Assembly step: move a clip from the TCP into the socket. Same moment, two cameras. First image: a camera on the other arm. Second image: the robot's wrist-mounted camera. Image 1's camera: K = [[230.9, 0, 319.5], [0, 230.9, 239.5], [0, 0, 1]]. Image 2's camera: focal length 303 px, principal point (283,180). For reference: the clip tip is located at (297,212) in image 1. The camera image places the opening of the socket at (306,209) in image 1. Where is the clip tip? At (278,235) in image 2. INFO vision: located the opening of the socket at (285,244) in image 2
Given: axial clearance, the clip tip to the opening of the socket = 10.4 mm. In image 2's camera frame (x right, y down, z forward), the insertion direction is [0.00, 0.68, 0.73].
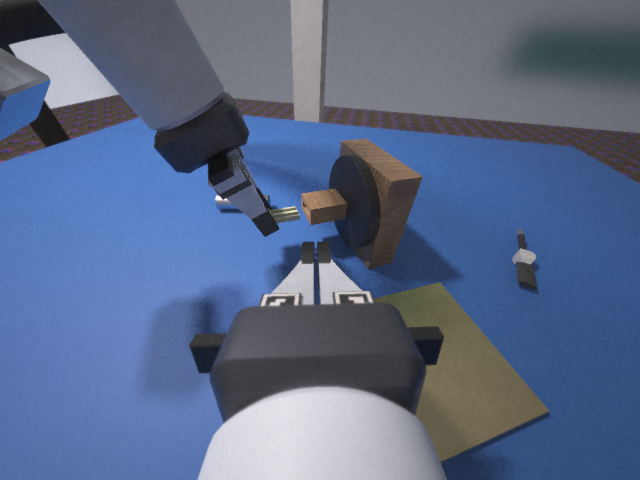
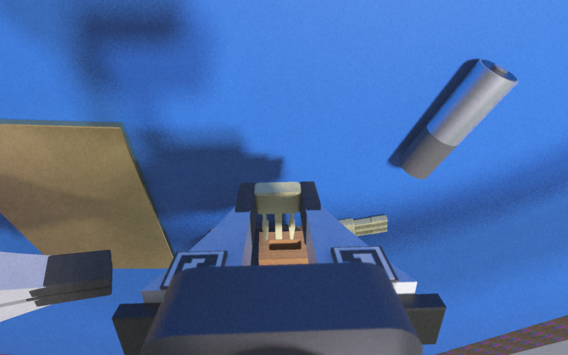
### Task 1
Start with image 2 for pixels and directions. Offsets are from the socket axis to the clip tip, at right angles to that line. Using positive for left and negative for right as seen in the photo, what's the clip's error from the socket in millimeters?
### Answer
+4 mm
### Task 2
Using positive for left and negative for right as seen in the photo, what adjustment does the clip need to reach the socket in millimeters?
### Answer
-4 mm
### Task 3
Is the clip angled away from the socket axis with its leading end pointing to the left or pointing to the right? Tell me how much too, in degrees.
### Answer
0.0°
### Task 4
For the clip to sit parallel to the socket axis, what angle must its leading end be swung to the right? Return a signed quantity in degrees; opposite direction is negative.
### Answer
0.0
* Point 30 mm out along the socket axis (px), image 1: (278,213)
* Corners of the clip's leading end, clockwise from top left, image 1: (295,206), (299,215), (299,219), (295,210)
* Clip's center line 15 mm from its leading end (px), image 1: (283,215)
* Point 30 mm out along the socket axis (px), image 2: (285,216)
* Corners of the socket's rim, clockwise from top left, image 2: (268,240), (300,239), (301,249), (268,250)
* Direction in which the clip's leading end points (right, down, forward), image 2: [0.00, 0.68, 0.74]
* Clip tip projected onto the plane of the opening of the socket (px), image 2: (279,244)
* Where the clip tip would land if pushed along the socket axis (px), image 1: (307,211)
